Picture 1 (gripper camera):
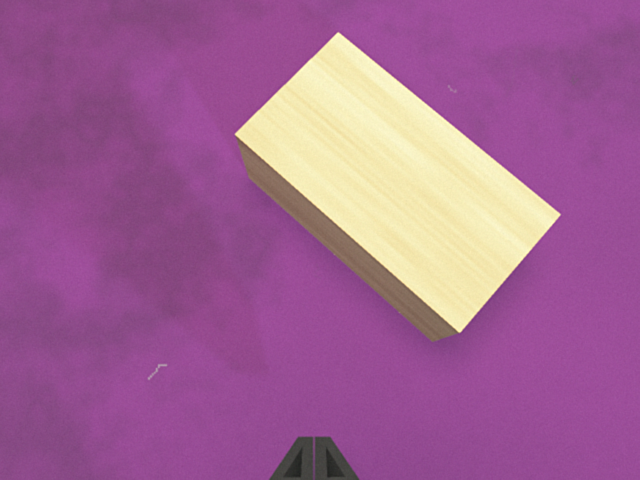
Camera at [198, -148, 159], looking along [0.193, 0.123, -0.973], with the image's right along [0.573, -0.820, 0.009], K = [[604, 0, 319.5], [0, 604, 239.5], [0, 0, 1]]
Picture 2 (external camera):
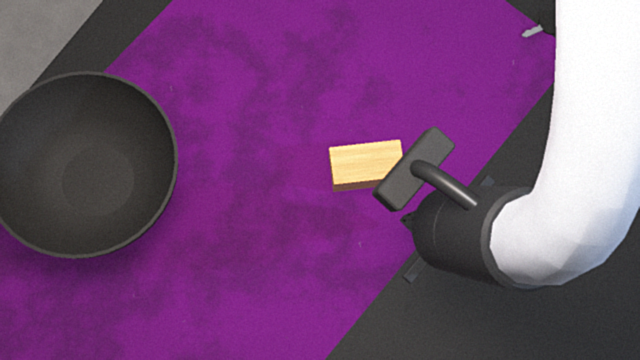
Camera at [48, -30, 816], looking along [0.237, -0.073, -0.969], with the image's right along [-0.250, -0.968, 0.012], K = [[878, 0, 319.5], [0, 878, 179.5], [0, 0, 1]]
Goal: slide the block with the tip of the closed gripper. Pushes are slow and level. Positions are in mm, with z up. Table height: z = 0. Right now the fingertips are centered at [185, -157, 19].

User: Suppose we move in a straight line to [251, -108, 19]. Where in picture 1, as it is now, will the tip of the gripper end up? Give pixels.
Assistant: [306, 113]

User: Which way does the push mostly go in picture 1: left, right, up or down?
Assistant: up

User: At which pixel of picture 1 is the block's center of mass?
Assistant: [387, 194]

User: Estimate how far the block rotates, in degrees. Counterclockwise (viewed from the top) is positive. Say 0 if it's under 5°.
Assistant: -32

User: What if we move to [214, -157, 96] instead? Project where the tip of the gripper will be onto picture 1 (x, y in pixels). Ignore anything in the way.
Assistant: [477, 308]
